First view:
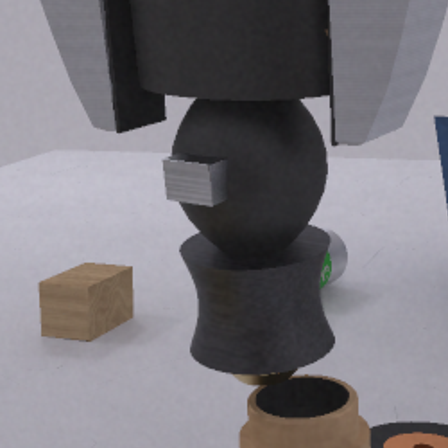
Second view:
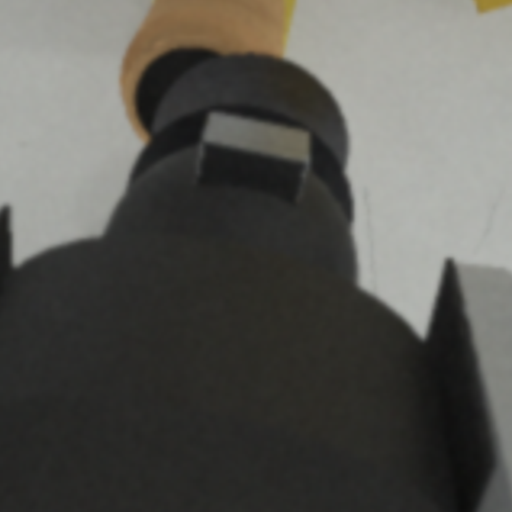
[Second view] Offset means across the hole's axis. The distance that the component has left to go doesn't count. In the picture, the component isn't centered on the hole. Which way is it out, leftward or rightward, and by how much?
Rightward, 9 mm
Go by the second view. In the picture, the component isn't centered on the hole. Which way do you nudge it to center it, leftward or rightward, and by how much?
Leftward, 9 mm
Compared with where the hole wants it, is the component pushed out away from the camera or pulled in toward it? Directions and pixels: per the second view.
Pushed out
